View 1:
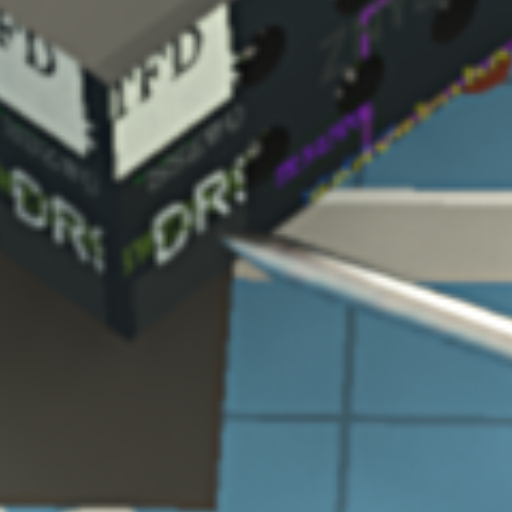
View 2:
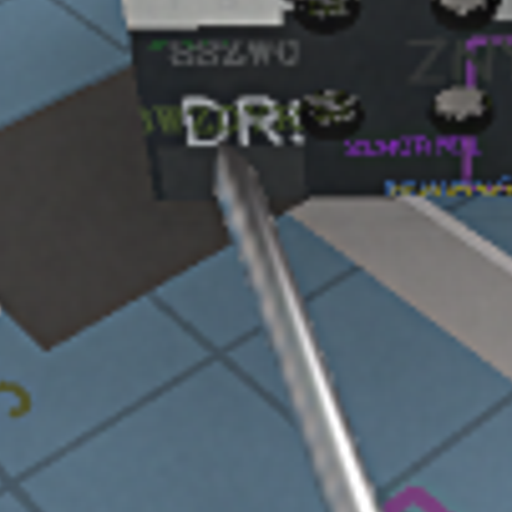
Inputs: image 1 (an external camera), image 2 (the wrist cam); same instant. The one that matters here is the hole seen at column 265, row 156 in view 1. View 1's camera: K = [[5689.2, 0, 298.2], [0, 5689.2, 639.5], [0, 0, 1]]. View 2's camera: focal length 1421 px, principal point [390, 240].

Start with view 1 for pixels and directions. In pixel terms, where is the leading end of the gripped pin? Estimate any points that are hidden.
[218, 234]

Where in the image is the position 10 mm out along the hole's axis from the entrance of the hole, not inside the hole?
[347, 211]

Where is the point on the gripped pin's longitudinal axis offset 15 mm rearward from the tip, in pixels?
[371, 291]

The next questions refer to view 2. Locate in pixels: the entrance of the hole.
[331, 115]

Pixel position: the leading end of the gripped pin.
[221, 141]

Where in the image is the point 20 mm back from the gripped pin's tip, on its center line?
[273, 287]

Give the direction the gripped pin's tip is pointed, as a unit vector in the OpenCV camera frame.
[-0.29, -0.65, 0.70]

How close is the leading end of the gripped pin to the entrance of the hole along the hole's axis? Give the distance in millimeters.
4 mm

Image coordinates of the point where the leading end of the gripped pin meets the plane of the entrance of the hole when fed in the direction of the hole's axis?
[224, 114]

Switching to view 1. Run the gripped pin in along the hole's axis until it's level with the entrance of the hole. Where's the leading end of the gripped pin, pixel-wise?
[186, 212]

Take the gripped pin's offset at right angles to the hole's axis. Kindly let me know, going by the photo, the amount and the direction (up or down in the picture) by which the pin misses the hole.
Down, 8 mm

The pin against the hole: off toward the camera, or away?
toward the camera

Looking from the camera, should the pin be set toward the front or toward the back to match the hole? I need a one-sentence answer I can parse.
It should be set toward the back.

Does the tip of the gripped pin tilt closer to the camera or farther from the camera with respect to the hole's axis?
Closer

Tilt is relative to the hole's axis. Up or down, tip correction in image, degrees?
Up 13°

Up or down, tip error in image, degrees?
Down 13°

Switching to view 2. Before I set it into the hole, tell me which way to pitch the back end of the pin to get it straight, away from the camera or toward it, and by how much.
Away from the camera by 2°

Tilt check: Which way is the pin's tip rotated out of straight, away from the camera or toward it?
The tip is rotated 2° away from the camera.
